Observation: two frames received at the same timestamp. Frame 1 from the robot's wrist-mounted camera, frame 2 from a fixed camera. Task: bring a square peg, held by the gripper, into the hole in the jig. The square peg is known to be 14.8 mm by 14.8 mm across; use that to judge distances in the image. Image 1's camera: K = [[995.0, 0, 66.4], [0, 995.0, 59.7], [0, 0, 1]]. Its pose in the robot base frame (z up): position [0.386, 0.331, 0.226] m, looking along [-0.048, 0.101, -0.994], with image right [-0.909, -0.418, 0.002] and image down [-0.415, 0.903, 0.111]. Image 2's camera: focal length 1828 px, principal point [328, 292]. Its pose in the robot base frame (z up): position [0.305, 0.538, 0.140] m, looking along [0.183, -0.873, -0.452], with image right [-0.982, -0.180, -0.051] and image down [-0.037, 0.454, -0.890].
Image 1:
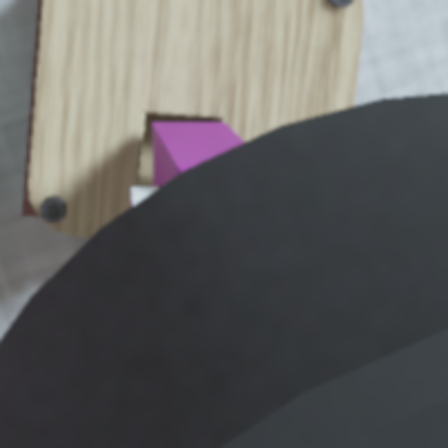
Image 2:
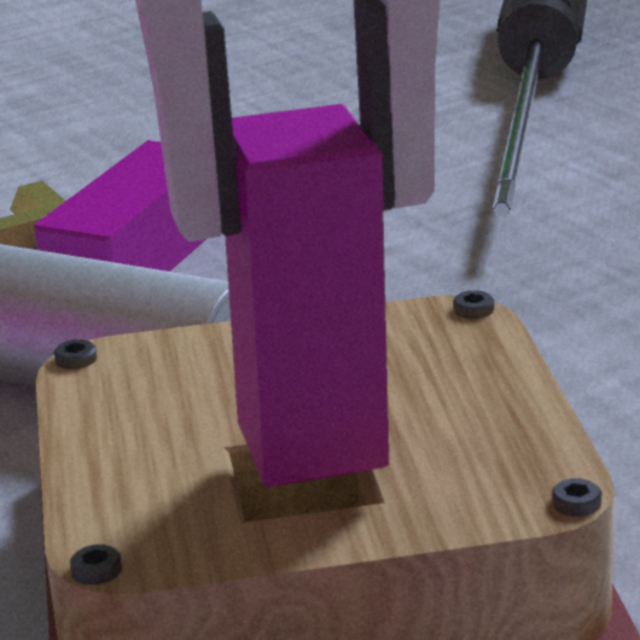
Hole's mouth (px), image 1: [179, 153]
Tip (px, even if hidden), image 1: [188, 157]
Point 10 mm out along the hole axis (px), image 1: [184, 164]
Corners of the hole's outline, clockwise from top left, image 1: [145, 113], [220, 119], [213, 193], [138, 187]
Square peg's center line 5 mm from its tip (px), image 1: [191, 163]
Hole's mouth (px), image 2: [301, 474]
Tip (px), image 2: [312, 448]
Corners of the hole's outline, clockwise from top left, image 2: [228, 449], [354, 432], [379, 501], [244, 519]
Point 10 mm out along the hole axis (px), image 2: [296, 401]
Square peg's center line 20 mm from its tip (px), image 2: [305, 297]
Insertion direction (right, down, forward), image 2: [0.05, 0.89, 0.45]
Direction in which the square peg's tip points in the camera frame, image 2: [0.04, 0.89, 0.45]
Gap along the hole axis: 3 mm
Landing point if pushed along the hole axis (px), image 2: [313, 472]
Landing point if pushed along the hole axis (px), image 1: [186, 154]

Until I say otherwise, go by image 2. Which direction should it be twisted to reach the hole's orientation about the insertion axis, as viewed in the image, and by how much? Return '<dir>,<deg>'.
clockwise,5

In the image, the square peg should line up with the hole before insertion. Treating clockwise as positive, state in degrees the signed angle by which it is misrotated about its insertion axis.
-5°

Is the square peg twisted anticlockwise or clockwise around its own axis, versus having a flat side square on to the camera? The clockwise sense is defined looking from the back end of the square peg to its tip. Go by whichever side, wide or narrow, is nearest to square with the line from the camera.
Anticlockwise

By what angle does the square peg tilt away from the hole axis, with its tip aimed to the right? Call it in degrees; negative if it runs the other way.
-1

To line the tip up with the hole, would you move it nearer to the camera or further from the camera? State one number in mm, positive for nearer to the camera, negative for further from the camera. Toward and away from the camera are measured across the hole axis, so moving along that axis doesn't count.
0

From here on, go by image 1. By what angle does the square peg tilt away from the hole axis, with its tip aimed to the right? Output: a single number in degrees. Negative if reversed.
-1

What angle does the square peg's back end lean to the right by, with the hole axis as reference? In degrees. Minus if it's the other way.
1
